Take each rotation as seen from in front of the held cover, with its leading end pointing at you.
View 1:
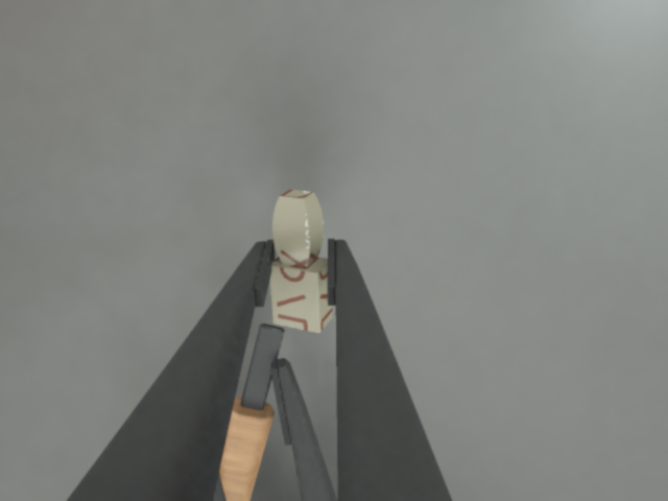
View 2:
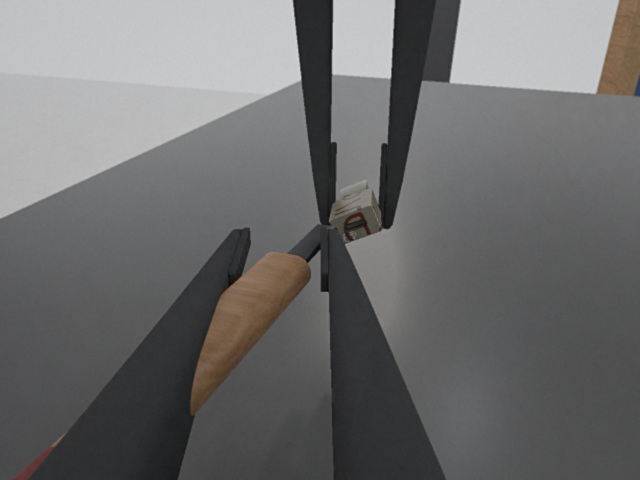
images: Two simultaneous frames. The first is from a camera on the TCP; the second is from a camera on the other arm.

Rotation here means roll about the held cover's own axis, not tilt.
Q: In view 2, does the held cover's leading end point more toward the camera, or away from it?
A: Toward
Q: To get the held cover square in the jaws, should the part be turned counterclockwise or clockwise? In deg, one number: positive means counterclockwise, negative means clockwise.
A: -23
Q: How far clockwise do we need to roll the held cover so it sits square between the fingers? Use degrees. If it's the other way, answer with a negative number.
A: 23
